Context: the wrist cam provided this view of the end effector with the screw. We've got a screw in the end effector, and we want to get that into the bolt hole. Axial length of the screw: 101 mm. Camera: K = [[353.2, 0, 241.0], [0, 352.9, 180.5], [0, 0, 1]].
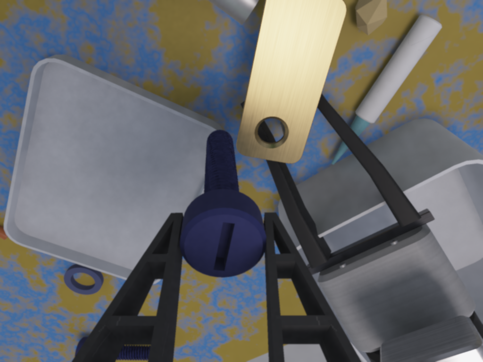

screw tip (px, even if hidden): x=219, y=141
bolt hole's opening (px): x=271, y=132
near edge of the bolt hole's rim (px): x=271, y=119
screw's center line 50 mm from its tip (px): x=221, y=180
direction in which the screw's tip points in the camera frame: [-0.07, -0.46, 0.88]
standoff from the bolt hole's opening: 0.0071 m
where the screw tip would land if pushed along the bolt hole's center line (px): x=220, y=137
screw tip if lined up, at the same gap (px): x=272, y=137
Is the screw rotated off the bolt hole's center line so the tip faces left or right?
left
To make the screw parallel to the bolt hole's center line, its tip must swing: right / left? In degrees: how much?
right, 4°
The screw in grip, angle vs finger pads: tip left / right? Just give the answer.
left
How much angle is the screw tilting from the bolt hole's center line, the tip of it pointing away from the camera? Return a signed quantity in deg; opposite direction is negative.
+2
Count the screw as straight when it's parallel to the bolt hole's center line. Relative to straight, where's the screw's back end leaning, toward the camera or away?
It's leaning toward the camera.
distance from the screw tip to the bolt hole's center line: 0.0315 m
